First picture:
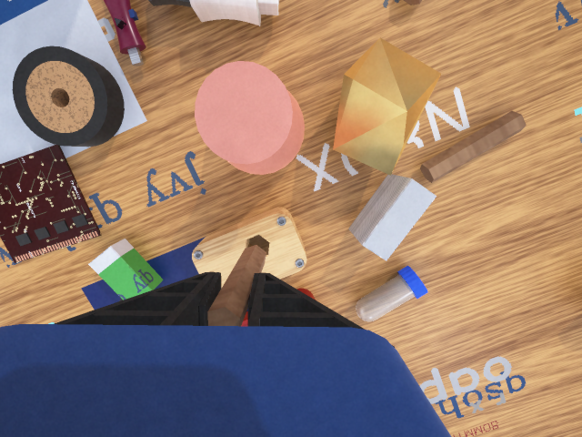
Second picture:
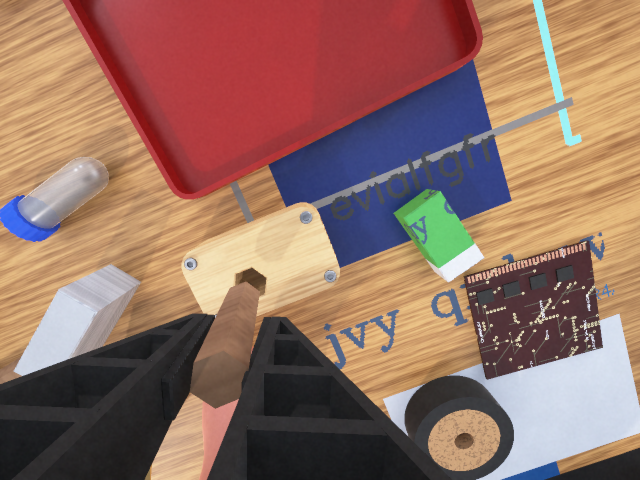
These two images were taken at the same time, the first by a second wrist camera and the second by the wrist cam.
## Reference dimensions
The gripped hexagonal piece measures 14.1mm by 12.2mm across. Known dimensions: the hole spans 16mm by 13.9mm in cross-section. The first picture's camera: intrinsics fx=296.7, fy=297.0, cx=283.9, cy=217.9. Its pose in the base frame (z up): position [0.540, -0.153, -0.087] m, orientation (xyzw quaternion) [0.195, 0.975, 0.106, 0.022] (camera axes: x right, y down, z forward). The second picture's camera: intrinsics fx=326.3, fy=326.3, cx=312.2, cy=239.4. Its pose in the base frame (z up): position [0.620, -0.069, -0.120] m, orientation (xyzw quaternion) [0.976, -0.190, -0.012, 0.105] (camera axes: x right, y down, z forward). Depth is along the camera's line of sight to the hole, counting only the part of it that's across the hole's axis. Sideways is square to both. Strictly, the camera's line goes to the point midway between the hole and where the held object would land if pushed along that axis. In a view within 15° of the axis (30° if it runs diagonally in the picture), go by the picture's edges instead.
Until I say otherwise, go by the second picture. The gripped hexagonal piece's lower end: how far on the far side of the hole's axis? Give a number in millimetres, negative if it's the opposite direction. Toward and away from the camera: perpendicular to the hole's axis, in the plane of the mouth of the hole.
0
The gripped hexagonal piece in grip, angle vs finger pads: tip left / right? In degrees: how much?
7° left
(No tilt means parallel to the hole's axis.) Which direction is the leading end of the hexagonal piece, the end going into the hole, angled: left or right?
left
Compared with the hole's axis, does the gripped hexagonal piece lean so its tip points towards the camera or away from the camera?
away
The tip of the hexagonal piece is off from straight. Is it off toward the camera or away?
away
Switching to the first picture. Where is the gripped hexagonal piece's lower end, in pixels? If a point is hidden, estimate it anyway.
x=254, y=256
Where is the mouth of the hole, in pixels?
x=257, y=247
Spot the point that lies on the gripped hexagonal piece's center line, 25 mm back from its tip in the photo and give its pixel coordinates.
x=244, y=277
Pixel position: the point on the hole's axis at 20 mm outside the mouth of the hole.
x=254, y=258
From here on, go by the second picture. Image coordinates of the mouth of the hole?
x=250, y=284
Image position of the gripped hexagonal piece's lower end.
x=243, y=298
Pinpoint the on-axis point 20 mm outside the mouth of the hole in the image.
x=241, y=302
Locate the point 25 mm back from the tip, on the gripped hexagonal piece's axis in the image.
x=236, y=321
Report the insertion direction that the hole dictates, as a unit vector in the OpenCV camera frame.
[-0.02, -0.21, 0.98]
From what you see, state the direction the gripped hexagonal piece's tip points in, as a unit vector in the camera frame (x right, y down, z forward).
[-0.12, -0.13, 0.98]
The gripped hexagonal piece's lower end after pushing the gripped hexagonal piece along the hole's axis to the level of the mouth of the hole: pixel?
x=250, y=284
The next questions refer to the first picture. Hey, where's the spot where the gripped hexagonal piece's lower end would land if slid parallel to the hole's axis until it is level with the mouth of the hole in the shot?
x=257, y=247
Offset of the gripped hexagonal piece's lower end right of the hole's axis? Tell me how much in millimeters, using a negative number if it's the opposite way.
0
